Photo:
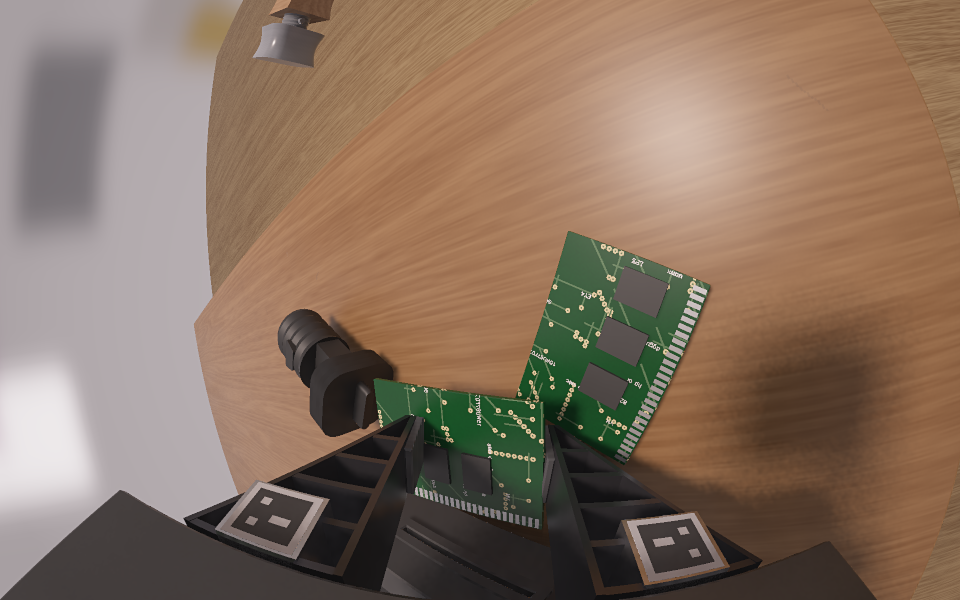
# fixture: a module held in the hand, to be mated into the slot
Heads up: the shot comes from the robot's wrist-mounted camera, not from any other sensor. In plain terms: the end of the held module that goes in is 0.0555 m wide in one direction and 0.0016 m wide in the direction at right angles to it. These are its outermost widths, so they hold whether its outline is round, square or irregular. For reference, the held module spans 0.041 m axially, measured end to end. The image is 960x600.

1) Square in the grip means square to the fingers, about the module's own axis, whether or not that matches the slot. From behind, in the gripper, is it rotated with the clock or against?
with
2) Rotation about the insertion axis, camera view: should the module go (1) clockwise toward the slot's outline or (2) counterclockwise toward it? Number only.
1
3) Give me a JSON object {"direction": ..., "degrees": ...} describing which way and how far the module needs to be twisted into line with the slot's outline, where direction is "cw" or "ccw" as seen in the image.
{"direction": "cw", "degrees": 11}
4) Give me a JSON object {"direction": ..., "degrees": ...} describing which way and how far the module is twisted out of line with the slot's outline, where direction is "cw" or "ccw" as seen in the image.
{"direction": "ccw", "degrees": 11}
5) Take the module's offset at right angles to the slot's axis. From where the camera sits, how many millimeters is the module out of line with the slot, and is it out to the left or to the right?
2 mm, to the right
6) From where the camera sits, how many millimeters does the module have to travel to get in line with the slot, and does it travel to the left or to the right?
2 mm, to the left
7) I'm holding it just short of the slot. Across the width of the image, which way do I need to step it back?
To the left.
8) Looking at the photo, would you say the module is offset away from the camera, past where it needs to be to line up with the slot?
Yes
